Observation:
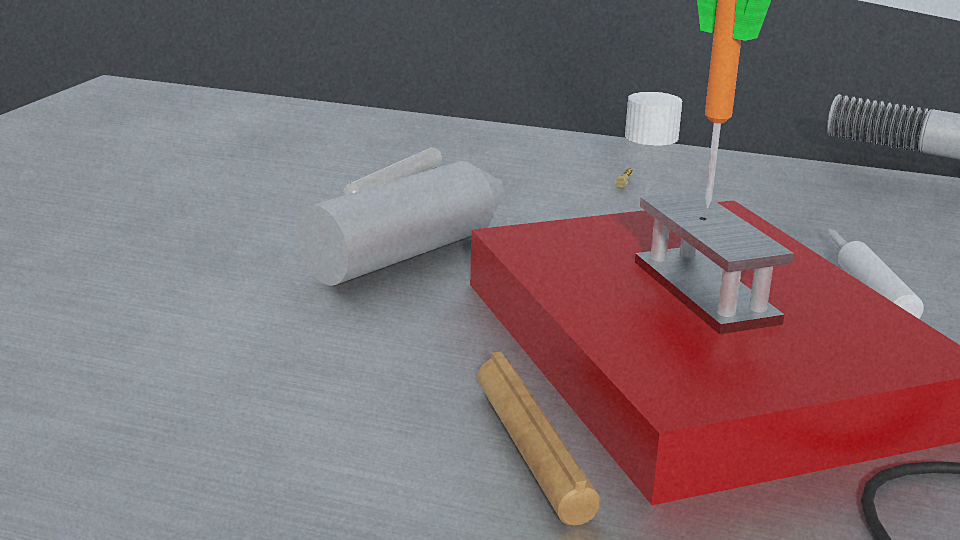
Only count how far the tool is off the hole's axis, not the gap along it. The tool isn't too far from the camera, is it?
Yes, it is.
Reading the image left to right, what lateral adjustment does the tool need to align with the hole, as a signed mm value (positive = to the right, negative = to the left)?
-0.9 mm
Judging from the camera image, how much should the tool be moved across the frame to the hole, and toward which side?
0.9 mm toward the left
